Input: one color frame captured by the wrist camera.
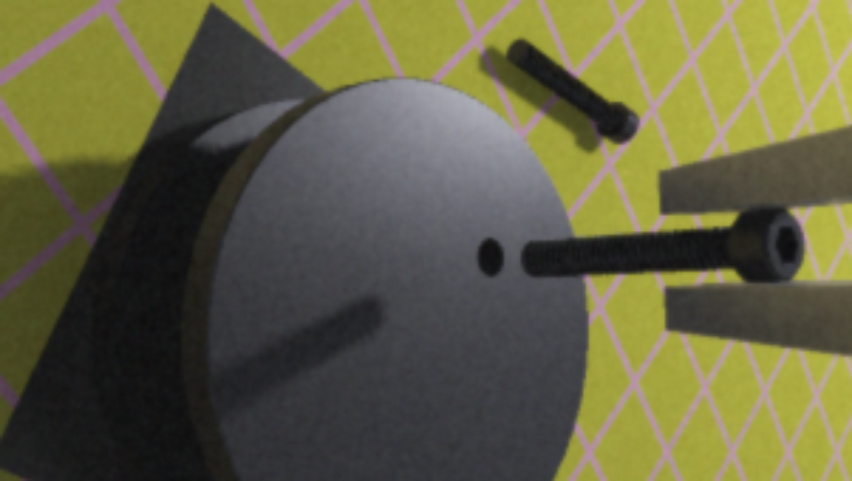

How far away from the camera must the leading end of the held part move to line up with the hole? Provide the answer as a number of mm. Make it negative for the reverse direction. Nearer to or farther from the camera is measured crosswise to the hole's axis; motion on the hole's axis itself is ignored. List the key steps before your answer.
Leading end at x=533, y=259, hole at x=490, y=257
Gap along the axis ≈ 14.4 mm
Pushed straight in, it lands at x=467, y=262
Its miss has a component of 23.7 px towards the camera
Scale that way ≈ 4.27 px/mm
Offset = 23.7 / 4.27 = 5.6 mm
Answer: 5.6

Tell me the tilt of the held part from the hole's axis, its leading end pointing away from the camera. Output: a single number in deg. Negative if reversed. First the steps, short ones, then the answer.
If it were straight, the held part would be seen about 48° from end-on
It's seen about 46° from end-on
Its back end leans 48 - 46 = 2° towards the camera, so its leading end points away from the camera
Answer: 2

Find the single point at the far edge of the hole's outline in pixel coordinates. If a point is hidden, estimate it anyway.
x=504, y=256

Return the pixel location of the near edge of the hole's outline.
x=477, y=258

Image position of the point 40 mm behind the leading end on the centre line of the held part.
x=759, y=246

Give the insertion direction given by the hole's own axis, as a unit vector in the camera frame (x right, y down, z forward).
[-0.67, 0.04, 0.74]

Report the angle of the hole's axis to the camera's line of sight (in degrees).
46°

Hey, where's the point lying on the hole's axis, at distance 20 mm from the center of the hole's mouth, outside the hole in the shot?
x=584, y=252

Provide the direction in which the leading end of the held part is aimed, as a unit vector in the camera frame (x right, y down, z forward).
[-0.64, 0.05, 0.77]
